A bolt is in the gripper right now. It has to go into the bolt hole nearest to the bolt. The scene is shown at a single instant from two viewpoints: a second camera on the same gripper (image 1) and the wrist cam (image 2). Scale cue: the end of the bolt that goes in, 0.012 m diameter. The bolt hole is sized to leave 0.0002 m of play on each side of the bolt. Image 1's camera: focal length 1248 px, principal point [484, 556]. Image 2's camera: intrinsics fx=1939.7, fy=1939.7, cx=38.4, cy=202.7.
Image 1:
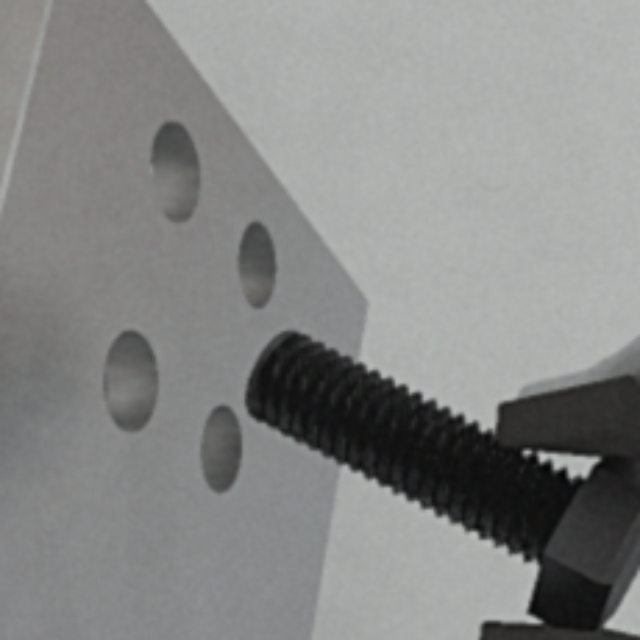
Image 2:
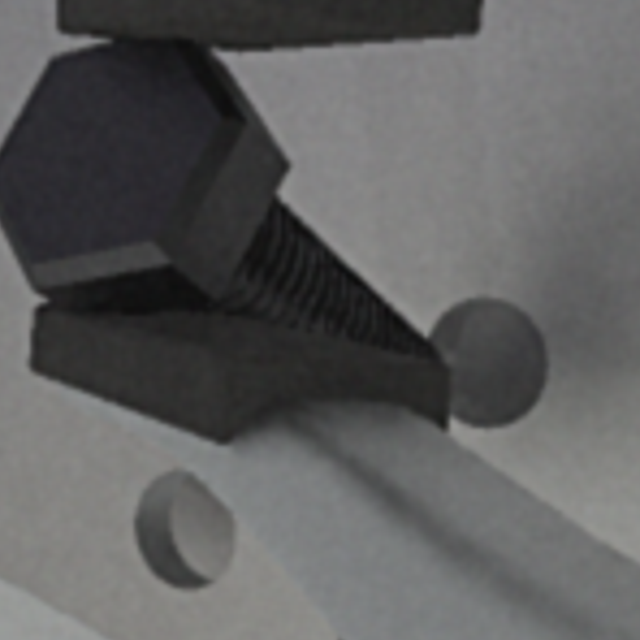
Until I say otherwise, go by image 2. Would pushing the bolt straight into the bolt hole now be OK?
Not yet. Tilt the bolt's rear end 23 degrees toward the bottom of the picture and 3 degrees further from the camera, pivoting on its tip. Shift the bolt 1.6 mm toward the top of the picture and 1.8 mm nearer to the camera. Then slide it straight in.
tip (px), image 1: [272, 373]
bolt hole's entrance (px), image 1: [132, 381]
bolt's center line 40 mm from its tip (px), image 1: [569, 527]
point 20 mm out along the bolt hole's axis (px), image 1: [284, 389]
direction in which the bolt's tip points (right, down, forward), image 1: [-0.86, -0.46, 0.21]
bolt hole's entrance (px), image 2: [484, 362]
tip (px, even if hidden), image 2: [384, 390]
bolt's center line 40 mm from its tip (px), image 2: [158, 197]
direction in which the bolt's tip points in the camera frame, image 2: [0.54, 0.42, 0.73]
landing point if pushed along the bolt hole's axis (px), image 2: [468, 382]
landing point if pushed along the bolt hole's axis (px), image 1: [139, 367]

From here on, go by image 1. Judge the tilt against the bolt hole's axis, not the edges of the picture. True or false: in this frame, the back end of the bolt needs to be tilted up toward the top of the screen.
True

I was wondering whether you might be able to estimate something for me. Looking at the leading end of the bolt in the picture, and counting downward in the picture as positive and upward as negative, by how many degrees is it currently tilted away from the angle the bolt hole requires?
-23°
